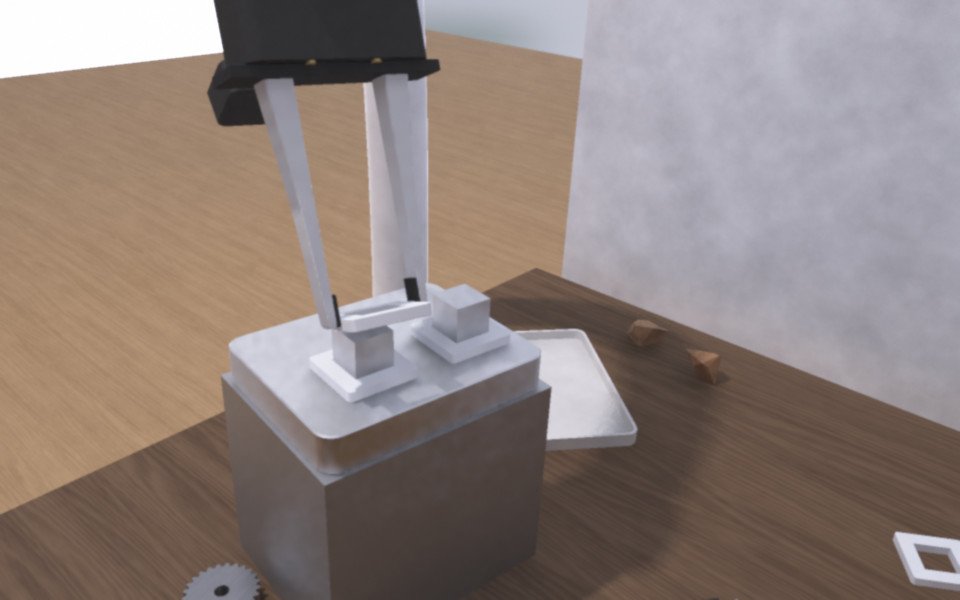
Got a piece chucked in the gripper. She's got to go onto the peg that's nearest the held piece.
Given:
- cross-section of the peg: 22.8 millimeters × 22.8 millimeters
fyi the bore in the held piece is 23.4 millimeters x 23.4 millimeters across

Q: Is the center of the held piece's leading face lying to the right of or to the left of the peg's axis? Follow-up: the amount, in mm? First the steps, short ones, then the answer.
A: Leading end at (377, 321), peg at (362, 327)
Gap along the axis ≈ 10.1 mm
Pushed straight on, it lands at (377, 339)
Its miss has a component of 15.0 px to the right
Scale that way ≈ 2.01 px/mm
Offset = 15.0 / 2.01 = 7.5 mm
Answer: right, 7.5 mm
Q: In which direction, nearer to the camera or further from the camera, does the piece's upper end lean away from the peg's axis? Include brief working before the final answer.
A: Leading end at (377, 321)
10 mm back along its center line: (373, 301)
If it were straight, that would be at (377, 303)
The difference has a component of 3.4 px further from the camera
At about 0.94 px/mm, that's 3.4 / 0.94 = 3.6 mm
Its upper end leans asin(3.6 / 10) = 21° that way, so its leading end points nearer to the camera
Answer: further
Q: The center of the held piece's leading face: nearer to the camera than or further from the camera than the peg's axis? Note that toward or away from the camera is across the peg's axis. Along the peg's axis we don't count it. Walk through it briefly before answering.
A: Leading end at (377, 321), peg at (362, 327)
Gap along the axis ≈ 10.1 mm
Pushed straight on, it lands at (377, 339)
Its miss has a component of 12.6 px nearer to the camera
Scale that way ≈ 0.97 px/mm
Offset = 12.6 / 0.97 = 13.0 mm
Answer: nearer
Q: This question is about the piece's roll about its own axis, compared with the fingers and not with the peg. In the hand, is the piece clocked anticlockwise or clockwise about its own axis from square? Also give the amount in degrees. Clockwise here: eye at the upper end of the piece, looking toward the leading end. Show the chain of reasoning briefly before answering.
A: Across its leading end, its midline runs from (337, 330) to (415, 313)
Square in the fingers, that would run from (339, 331) to (413, 313)
So it's rolled about 6° clockwise
Answer: clockwise, 6°
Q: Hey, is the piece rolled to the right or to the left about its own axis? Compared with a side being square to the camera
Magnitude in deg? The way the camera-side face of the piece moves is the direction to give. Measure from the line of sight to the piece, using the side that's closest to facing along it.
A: right, 22°
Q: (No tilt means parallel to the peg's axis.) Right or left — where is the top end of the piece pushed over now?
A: It is pushed over to the left.
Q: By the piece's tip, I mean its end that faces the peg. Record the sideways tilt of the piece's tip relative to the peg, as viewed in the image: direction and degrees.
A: Right, 9°
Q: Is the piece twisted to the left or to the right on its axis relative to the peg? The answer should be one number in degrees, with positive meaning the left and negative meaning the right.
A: 7
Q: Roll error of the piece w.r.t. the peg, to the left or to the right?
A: left
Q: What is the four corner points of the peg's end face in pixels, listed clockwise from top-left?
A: (331, 324), (369, 313), (393, 330), (354, 343)
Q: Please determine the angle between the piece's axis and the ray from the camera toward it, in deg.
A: 83°
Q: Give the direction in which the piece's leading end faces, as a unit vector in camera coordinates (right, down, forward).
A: [0.16, 0.98, 0.11]
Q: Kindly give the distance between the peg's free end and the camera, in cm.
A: 41.6 cm
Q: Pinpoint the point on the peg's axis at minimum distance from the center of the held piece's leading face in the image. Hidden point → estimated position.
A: (361, 310)
